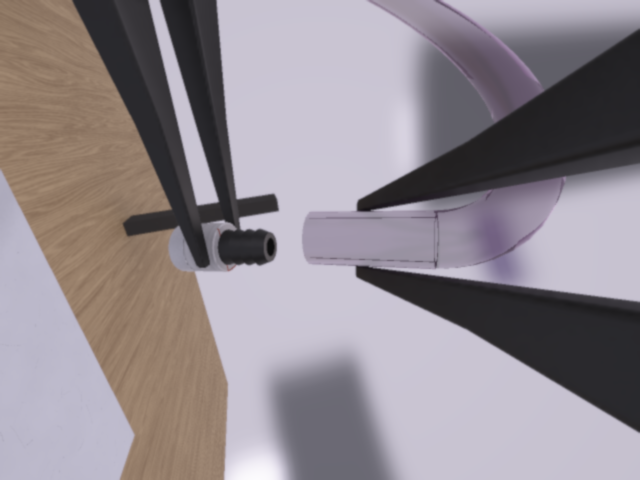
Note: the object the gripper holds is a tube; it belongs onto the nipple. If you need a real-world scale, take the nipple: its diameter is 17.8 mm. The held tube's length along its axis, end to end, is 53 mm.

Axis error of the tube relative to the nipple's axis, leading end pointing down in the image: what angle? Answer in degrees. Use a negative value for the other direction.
-1.5

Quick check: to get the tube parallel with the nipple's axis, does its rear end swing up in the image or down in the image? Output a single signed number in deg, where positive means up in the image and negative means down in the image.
1.5

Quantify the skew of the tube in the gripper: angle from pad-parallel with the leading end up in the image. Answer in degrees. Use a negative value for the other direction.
0.0

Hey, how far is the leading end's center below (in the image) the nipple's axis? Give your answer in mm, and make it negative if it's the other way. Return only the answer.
-4

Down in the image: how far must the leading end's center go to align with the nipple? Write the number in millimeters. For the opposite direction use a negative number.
4

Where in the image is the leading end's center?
(311, 237)

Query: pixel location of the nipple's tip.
(270, 247)

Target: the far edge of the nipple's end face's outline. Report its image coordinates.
(277, 246)

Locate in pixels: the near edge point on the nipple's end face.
(263, 247)

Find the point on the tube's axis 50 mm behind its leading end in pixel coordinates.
(428, 239)

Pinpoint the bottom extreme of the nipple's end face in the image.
(270, 261)

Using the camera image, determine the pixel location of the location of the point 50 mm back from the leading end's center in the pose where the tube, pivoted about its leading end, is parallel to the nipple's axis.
(428, 236)

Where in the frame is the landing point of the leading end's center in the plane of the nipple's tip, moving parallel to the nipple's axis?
(270, 238)

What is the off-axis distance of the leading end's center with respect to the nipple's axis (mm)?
4 mm
